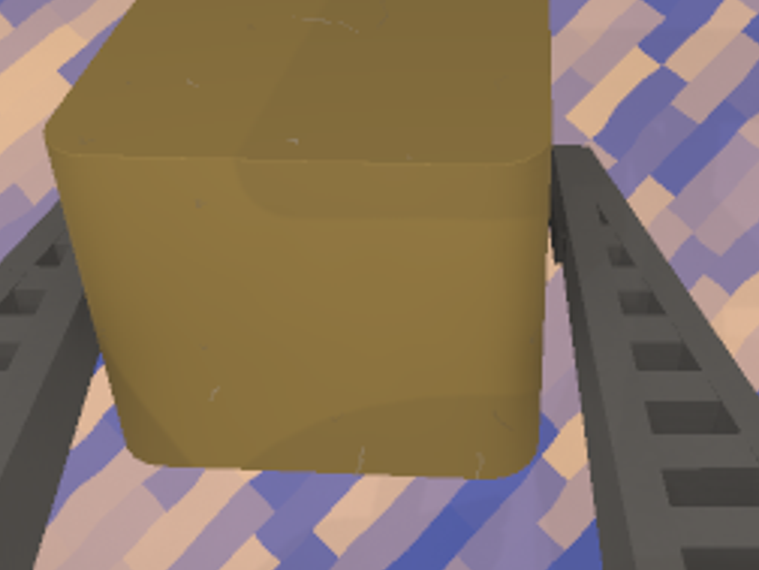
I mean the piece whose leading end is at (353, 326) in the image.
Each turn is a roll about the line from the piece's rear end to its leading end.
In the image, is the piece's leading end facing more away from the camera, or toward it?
away

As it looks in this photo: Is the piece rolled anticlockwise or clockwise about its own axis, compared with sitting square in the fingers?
clockwise

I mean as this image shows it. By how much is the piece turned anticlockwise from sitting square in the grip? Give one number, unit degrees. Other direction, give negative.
-4.8

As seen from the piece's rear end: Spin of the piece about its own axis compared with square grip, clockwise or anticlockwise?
clockwise

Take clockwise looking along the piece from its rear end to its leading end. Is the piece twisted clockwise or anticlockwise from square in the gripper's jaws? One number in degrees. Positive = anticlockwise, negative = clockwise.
-4.8
